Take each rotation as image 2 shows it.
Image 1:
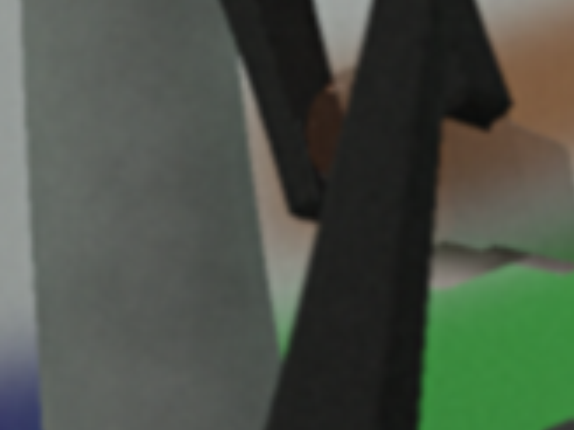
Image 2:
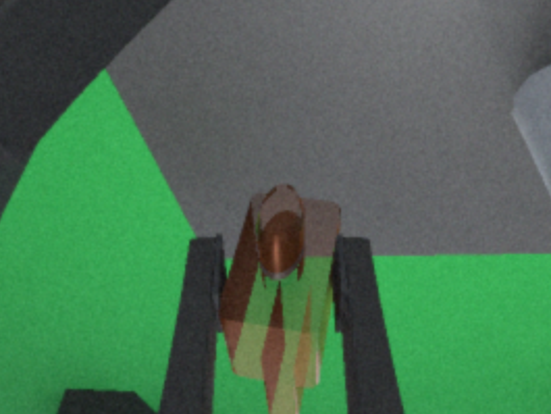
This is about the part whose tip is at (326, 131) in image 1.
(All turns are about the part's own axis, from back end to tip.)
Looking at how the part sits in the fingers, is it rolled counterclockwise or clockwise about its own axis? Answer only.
Clockwise
